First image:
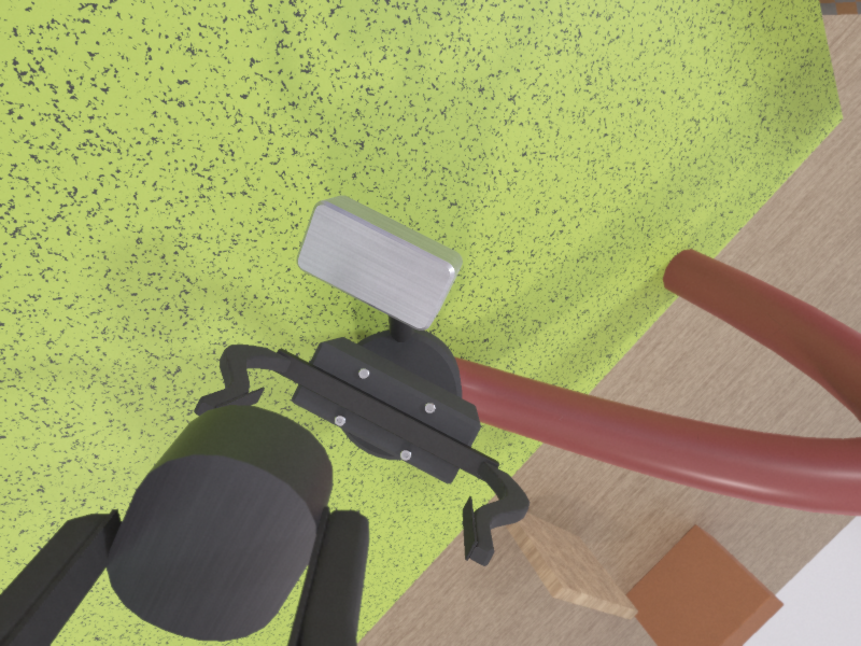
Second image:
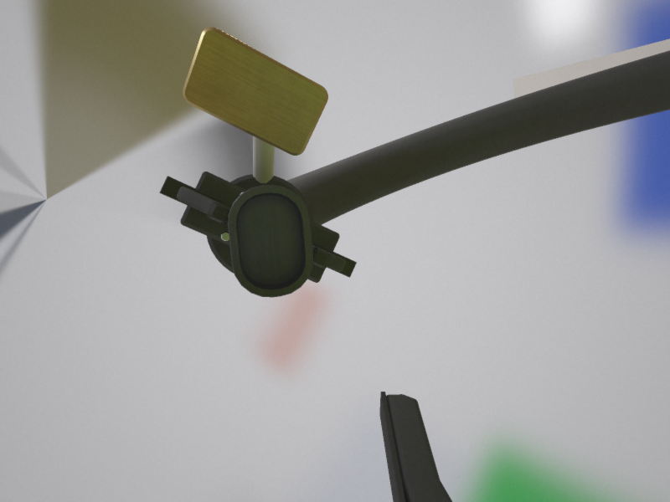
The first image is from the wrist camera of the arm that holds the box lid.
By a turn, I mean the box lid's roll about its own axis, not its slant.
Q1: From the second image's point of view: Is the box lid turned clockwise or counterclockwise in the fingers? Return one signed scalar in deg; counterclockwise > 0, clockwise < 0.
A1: +29.7
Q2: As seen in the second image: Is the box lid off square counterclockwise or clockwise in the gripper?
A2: Counterclockwise
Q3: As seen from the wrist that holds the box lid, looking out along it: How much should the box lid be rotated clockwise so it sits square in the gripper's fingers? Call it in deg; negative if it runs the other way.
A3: -29.7
